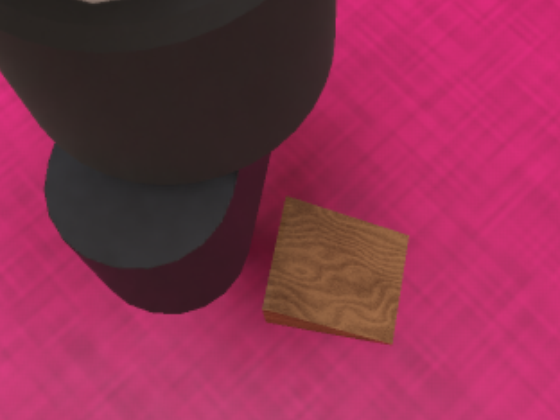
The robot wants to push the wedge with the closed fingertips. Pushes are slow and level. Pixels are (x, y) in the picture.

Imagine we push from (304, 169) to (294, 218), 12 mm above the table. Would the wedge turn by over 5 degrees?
Yes

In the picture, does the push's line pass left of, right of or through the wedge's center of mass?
Left of it

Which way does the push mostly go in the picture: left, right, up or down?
down
